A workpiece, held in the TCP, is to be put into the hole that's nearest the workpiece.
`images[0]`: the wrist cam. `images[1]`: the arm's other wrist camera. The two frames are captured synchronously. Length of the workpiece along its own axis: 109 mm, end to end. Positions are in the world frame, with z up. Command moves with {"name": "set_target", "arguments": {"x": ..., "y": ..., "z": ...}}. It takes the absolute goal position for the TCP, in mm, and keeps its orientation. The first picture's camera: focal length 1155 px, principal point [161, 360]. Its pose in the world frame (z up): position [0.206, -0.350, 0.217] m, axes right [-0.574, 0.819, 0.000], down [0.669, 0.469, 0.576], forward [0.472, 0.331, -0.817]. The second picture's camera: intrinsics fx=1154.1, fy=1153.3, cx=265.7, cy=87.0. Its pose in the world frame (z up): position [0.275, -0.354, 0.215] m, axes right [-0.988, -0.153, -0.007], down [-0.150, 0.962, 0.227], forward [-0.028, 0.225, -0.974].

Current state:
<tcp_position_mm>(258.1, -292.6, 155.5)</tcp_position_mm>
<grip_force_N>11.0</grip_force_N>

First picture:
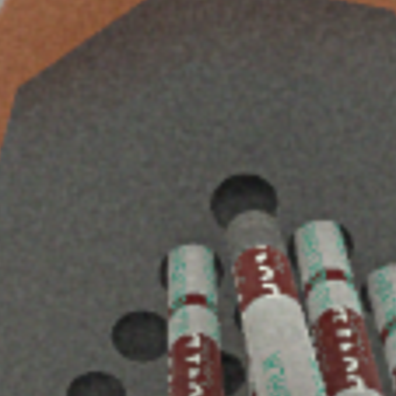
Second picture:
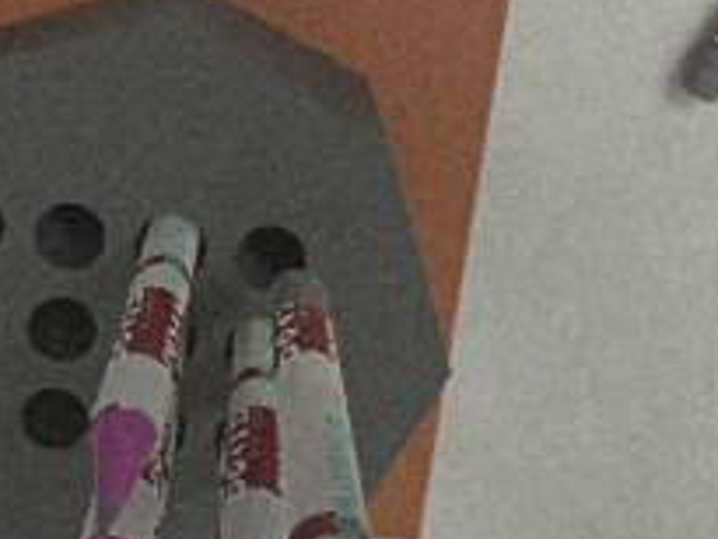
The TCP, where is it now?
(258.1, -292.6, 155.5)
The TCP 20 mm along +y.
{"name": "set_target", "arguments": {"x": 258.1, "y": -272.6, "z": 155.5}}
